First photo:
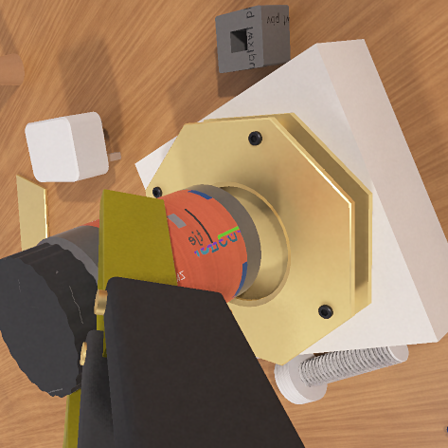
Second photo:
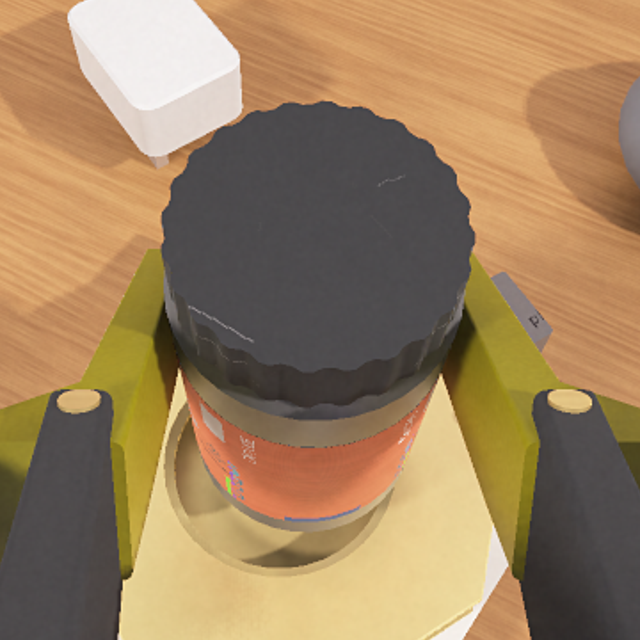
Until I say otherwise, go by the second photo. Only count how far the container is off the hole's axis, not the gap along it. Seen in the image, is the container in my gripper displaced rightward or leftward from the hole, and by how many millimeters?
Rightward, 5 mm
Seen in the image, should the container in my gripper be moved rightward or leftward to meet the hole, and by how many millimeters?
Leftward, 5 mm
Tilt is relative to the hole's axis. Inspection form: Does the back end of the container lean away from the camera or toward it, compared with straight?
The back end leans 2° toward the camera.
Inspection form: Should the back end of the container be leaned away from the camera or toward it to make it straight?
The back end should be leaned 2° away from the camera.
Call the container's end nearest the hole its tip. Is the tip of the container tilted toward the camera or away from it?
away
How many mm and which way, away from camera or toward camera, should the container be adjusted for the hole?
2 mm toward the camera.
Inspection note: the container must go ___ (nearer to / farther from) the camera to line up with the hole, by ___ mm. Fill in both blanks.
Nearer to, 2 mm
